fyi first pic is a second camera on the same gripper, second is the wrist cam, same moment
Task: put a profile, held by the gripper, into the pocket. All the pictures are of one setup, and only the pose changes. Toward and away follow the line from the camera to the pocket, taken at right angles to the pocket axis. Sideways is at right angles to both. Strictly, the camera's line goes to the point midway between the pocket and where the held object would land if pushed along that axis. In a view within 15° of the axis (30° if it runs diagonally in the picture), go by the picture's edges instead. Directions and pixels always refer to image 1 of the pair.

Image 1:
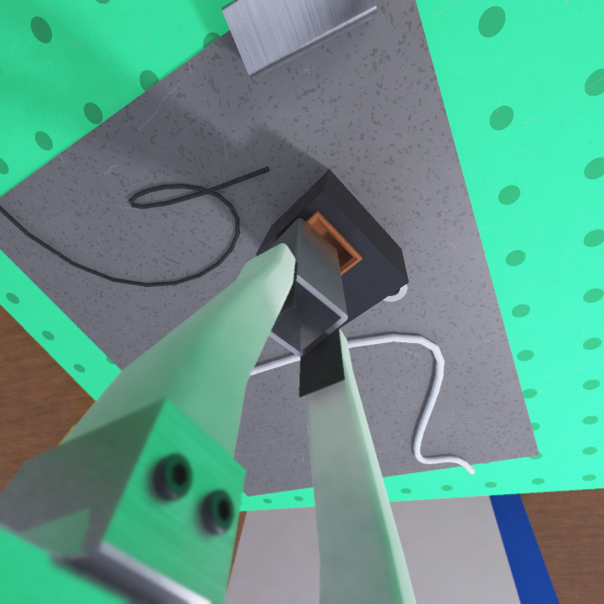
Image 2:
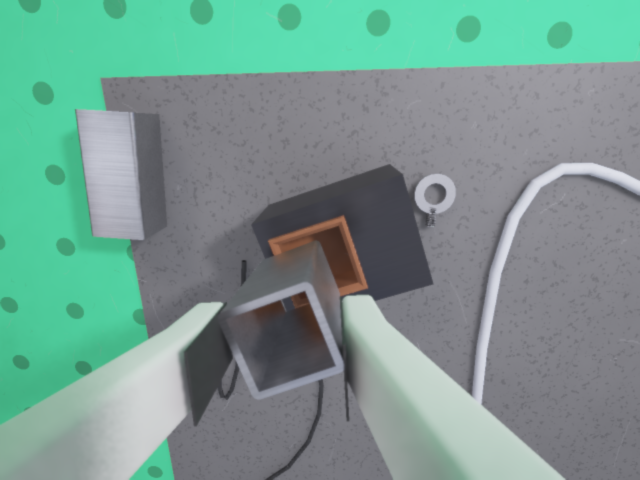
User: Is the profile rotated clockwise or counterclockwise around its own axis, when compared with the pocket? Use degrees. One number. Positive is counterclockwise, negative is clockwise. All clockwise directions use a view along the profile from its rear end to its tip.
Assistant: 2

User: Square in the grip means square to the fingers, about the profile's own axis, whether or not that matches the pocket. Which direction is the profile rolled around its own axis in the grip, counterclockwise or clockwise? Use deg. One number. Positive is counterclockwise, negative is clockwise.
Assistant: 18

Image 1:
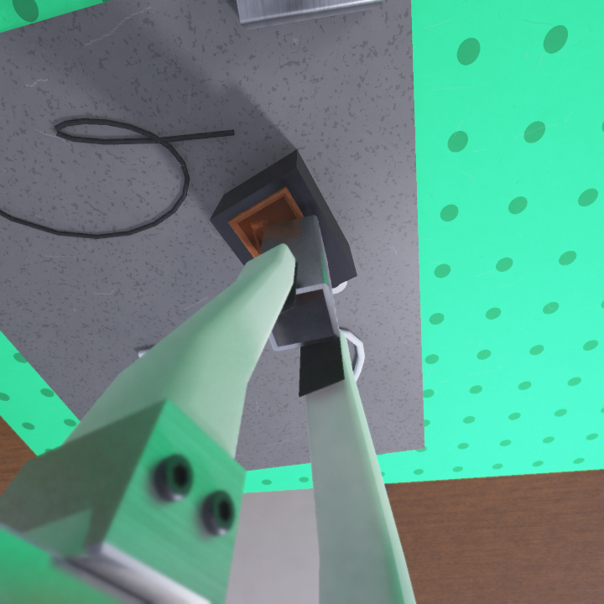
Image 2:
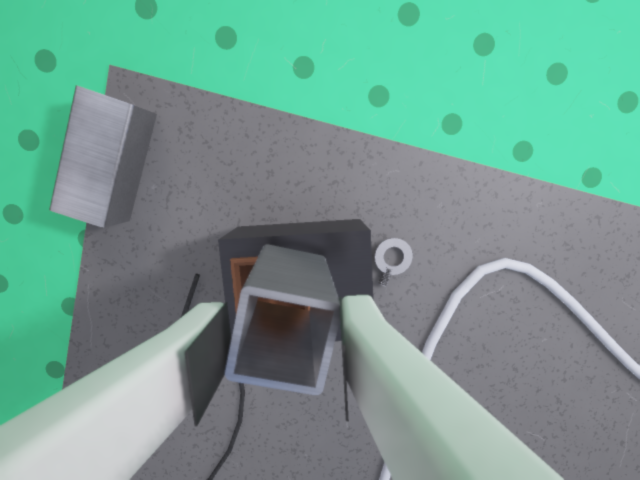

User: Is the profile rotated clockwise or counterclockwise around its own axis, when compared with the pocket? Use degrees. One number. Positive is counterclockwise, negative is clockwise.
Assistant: -16

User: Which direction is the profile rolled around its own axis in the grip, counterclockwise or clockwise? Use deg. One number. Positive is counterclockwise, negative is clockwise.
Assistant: -16

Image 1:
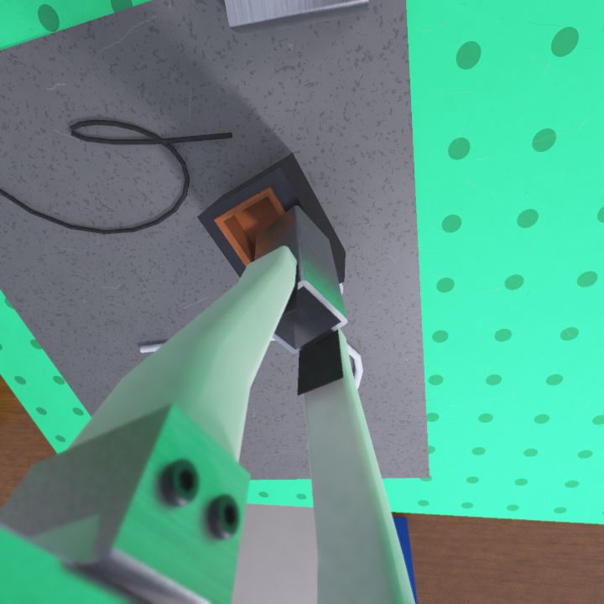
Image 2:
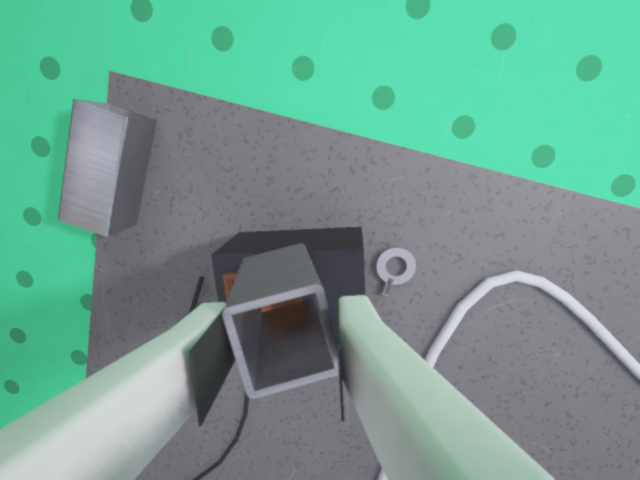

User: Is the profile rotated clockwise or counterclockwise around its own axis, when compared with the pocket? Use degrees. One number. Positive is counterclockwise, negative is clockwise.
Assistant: 9

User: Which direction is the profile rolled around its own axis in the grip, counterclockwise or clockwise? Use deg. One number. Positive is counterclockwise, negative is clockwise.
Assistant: 10

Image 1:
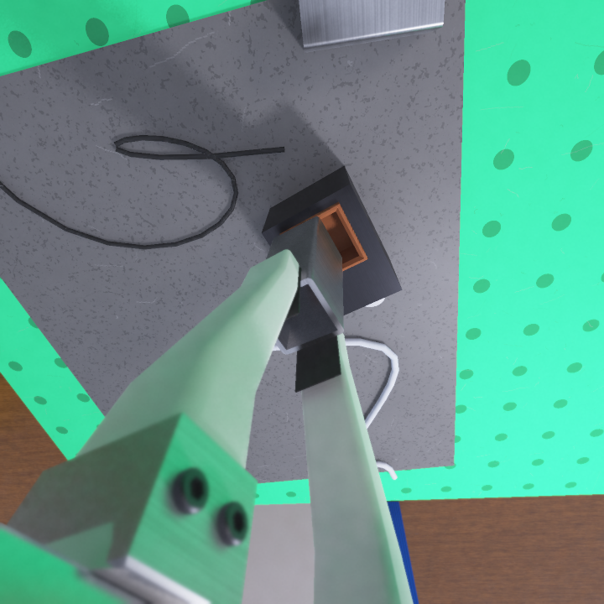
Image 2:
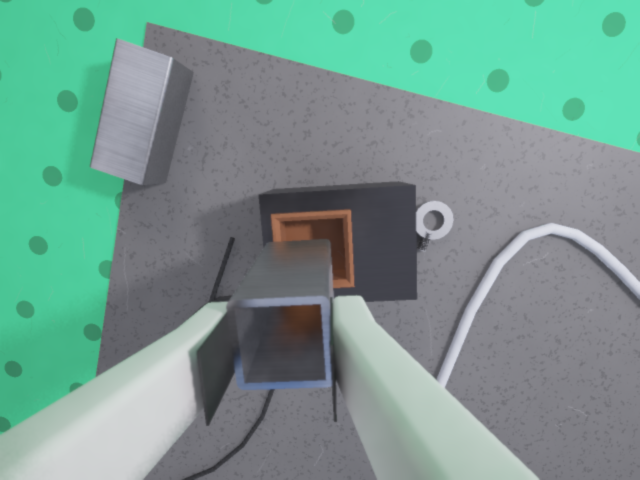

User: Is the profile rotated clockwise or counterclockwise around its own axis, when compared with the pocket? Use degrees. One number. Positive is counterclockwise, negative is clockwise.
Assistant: 0

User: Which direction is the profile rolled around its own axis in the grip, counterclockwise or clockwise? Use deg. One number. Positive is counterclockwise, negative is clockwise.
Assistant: 0
